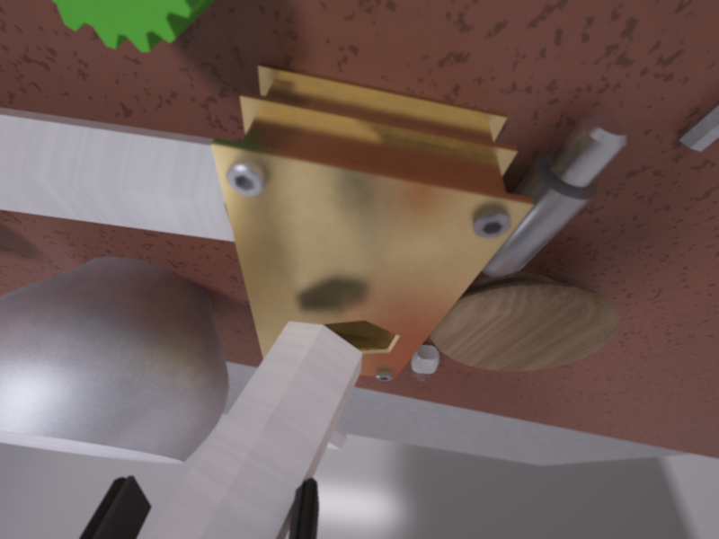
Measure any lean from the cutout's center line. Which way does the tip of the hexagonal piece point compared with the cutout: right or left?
Right
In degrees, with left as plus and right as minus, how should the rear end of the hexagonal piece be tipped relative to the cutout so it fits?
-19°
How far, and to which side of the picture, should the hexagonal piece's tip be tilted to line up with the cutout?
19° to the left
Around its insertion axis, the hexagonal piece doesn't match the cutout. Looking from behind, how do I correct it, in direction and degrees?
Clockwise by 8°
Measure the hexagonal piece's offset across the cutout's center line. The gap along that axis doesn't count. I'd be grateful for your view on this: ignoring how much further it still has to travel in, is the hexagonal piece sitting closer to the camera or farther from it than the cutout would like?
closer
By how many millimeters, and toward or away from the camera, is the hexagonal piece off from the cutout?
11.9 mm toward the camera.
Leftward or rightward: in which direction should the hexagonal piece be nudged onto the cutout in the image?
Rightward
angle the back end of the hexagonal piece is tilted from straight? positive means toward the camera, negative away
+2°
